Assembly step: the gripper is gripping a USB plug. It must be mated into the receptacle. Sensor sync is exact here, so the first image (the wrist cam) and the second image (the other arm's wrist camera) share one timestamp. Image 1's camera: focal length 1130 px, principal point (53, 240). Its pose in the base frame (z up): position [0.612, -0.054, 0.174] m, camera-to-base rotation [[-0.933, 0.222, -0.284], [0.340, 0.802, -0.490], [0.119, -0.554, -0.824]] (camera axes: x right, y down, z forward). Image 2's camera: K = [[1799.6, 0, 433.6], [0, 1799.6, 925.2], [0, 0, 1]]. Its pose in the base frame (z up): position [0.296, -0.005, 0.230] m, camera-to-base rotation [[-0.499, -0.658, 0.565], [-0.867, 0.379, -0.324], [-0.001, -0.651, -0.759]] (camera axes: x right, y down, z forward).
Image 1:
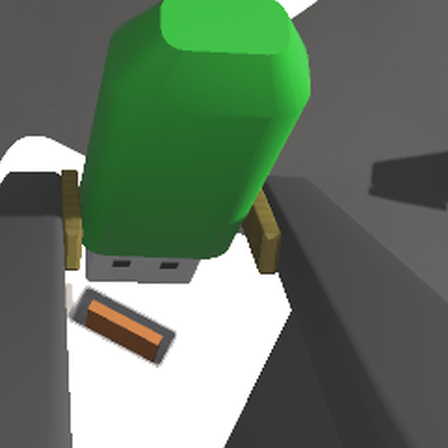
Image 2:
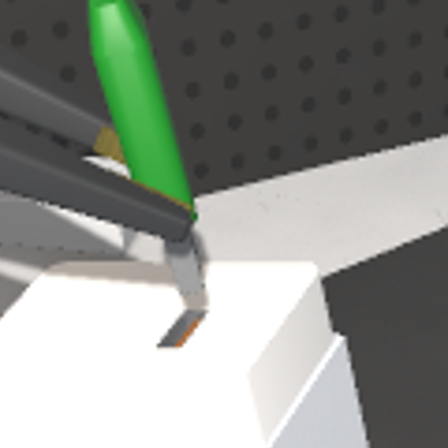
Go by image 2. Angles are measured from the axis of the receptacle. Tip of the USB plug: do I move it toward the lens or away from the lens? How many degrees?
Toward the lens, 2°

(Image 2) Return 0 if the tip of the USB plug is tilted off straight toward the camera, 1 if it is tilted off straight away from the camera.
1

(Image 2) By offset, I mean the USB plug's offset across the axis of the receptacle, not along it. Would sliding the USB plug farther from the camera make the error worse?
No

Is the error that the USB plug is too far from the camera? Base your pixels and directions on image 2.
No

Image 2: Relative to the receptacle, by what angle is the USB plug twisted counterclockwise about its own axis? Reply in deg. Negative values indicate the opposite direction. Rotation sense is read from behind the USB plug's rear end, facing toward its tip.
+28

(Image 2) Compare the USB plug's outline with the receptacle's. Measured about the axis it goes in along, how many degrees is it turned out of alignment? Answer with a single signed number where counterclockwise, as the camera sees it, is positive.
+28 degrees

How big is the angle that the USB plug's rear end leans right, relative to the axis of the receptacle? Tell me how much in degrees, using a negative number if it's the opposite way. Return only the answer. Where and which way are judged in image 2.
-1
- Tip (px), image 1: (137, 265)
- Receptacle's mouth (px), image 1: (122, 325)
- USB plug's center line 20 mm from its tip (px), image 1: (166, 186)
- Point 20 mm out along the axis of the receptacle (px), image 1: (140, 256)
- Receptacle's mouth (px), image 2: (182, 329)
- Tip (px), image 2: (190, 277)
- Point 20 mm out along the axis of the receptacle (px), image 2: (151, 220)
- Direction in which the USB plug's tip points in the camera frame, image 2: [0.17, 0.65, 0.74]
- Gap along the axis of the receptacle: 0.93 cm
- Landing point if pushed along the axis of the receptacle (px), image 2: (203, 326)
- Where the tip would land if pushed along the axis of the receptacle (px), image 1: (129, 297)
